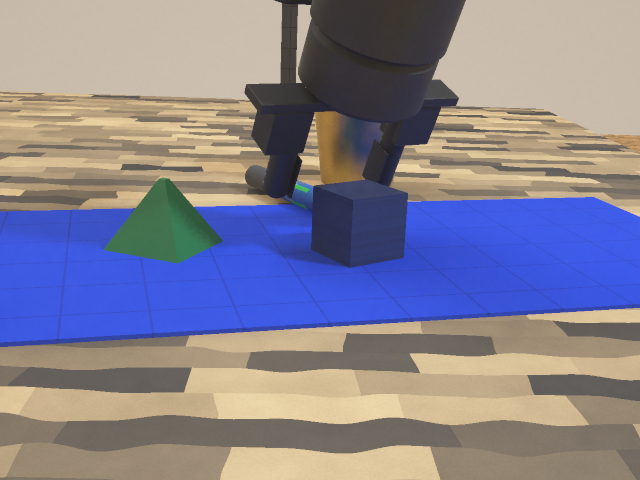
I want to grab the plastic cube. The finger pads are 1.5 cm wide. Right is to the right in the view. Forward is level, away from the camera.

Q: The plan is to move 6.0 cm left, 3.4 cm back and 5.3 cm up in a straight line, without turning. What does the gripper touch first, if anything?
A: Nothing
